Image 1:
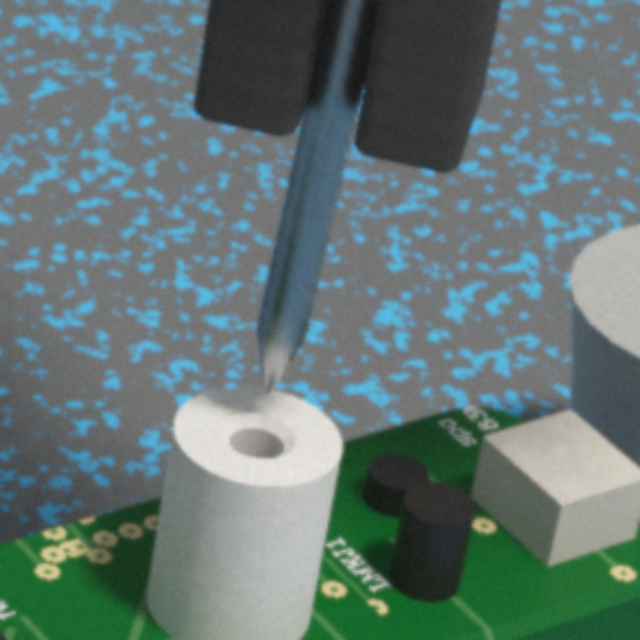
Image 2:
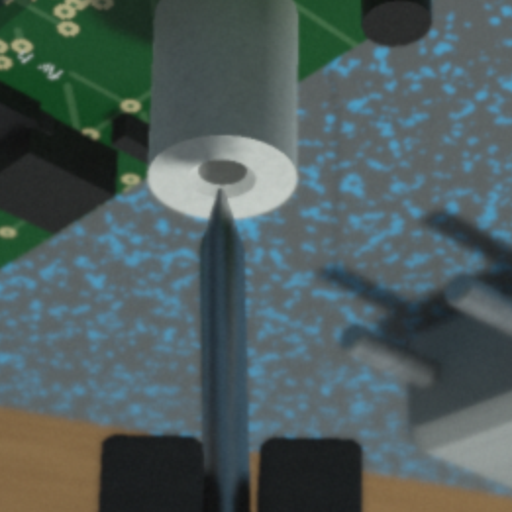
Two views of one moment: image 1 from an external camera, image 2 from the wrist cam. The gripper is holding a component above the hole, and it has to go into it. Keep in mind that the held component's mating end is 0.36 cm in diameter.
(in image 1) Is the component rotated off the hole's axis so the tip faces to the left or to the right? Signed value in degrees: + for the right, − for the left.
-2.2

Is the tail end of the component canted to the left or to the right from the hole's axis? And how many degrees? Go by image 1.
2.2° right

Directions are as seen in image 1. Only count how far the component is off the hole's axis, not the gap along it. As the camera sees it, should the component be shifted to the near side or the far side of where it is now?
the near side

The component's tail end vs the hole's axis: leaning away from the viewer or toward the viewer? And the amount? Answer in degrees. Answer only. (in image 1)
0.3° toward

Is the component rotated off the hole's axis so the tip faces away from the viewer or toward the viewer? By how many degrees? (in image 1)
0.3° away
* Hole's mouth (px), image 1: [258, 435]
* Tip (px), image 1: [267, 391]
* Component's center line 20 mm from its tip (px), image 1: [321, 154]
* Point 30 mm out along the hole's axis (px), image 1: [321, 69]
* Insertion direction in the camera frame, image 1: [-0.09, 0.82, 0.57]
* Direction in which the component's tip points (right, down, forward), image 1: [-0.13, 0.81, 0.58]
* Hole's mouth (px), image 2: [222, 179]
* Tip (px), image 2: [220, 190]
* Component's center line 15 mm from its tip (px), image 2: [224, 364]
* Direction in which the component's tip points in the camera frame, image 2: [-0.01, -0.95, 0.31]
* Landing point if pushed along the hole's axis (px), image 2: [221, 163]
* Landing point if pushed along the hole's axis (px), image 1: [263, 419]
